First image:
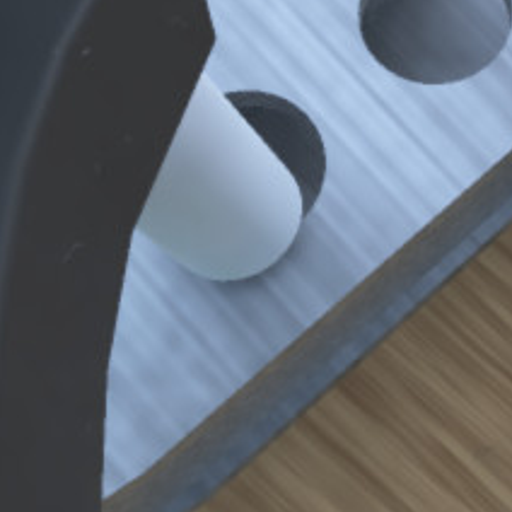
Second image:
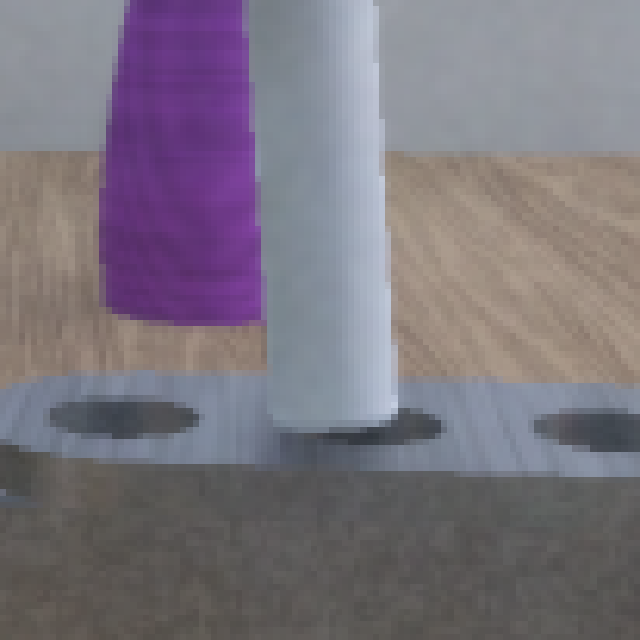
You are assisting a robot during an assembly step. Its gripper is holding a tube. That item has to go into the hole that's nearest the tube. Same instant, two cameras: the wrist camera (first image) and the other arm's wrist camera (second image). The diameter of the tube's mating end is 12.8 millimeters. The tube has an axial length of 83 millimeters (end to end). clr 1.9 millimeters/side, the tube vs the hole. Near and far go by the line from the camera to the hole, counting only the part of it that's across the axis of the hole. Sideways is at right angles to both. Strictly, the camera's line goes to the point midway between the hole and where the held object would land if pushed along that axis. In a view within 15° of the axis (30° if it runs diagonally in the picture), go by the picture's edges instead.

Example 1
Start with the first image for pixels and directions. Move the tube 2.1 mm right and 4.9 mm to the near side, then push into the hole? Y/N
No. That move goes the wrong way. Tilt the tube's tail end 7° right and 6° to the near side, pivoting on its tip. Shift the tube 2.1 mm right and 4.9 mm to the far side. Then slide it straight in.
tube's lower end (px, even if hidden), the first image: (238, 218)
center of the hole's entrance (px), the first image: (240, 168)
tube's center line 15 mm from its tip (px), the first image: (191, 174)
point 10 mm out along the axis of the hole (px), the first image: (228, 140)
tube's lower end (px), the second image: (334, 423)
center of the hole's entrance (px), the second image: (364, 423)
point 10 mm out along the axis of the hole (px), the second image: (369, 330)
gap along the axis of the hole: 1.1 mm
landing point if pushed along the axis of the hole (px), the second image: (334, 433)
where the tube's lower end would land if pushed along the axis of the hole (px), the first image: (239, 220)
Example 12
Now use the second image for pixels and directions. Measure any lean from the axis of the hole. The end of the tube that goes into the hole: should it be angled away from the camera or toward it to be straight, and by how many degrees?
Away from the camera, 7°
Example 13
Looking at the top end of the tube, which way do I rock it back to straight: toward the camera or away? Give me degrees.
Toward the camera, 7°
